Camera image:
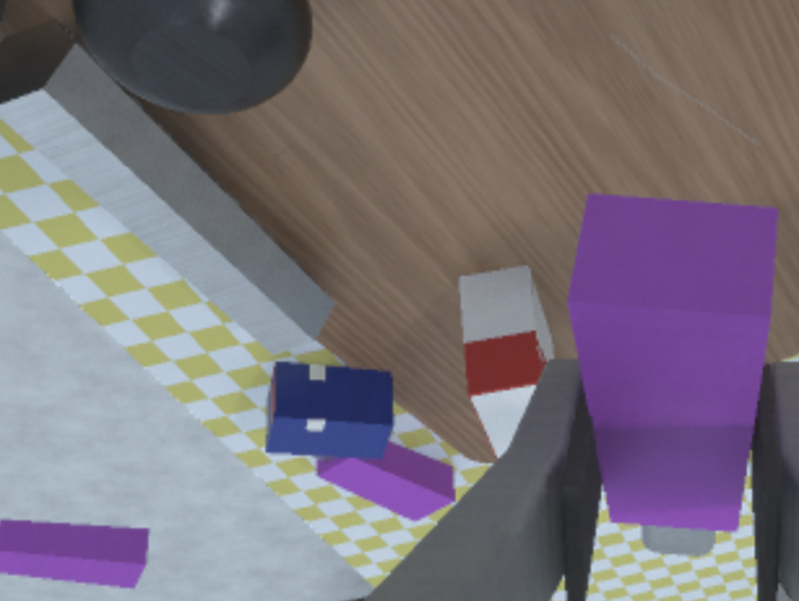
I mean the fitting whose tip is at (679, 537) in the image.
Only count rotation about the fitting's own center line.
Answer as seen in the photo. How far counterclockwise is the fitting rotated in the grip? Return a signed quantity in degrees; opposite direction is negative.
-4
